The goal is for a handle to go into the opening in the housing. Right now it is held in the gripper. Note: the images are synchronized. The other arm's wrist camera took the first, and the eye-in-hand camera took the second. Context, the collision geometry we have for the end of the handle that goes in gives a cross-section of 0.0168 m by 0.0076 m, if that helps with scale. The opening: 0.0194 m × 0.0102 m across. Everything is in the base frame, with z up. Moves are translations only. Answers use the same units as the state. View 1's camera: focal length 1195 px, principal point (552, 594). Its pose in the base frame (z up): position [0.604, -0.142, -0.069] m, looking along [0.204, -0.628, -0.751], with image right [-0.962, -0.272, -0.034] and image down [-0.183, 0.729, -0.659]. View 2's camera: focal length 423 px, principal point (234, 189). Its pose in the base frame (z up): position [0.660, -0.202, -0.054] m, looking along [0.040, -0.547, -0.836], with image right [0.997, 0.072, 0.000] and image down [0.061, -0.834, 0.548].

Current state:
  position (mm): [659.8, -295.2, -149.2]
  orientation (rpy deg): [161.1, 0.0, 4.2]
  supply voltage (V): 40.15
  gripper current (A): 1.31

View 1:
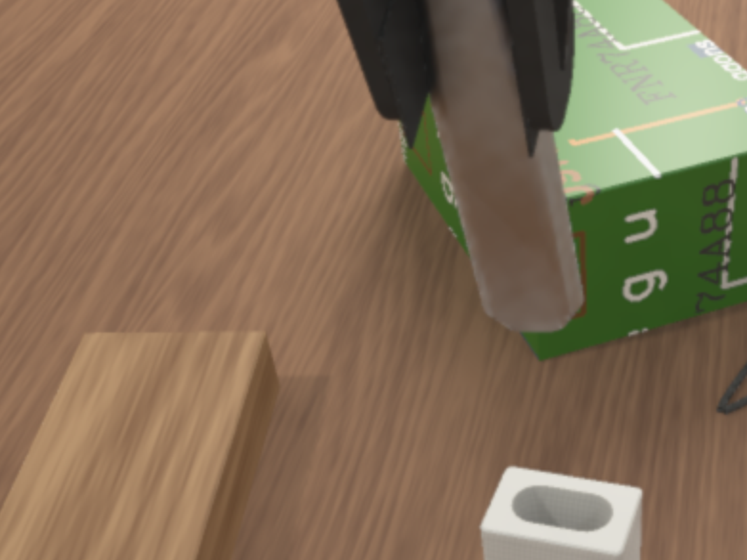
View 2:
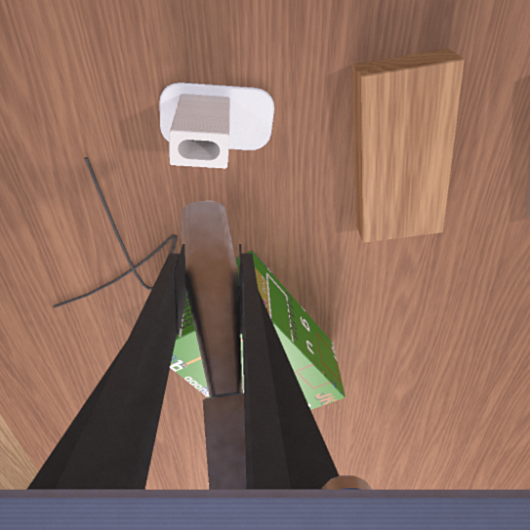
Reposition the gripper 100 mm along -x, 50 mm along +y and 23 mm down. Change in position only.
[-100.0, 50.0, -23.0]
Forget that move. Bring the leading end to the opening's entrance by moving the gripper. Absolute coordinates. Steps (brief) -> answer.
Now at [659.8, -295.2, -149.2]
Move by [-4.2, 3.8, -38.3]
x: 659.8 - 4.2 = 655.6
y: -295.2 + 3.8 = -291.4
z: -149.2 - 38.3 = -187.5
Answer: [655.6, -291.4, -187.5]
